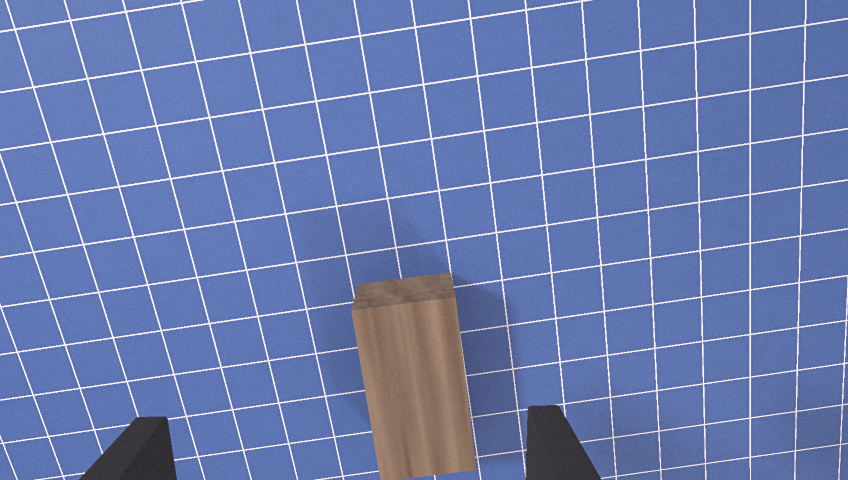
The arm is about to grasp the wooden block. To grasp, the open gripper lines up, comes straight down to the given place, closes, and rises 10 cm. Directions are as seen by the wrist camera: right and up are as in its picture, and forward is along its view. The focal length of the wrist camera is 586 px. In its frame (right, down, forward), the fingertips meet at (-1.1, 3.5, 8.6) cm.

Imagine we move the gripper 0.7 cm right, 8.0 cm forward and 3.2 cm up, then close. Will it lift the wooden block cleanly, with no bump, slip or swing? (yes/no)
no

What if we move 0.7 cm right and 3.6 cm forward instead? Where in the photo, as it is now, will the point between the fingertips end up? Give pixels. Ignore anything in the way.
(405, 408)

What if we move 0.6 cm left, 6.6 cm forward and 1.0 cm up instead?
(359, 337)
